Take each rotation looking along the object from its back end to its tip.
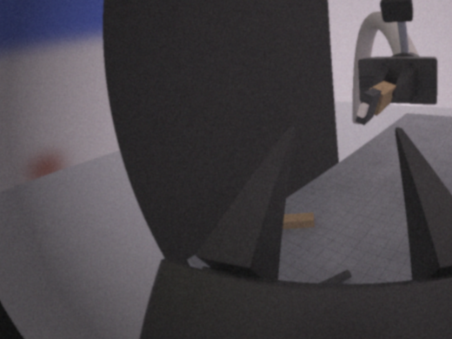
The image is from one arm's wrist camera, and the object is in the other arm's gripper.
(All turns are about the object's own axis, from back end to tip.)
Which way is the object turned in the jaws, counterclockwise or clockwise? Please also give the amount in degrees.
counterclockwise, 18.9°
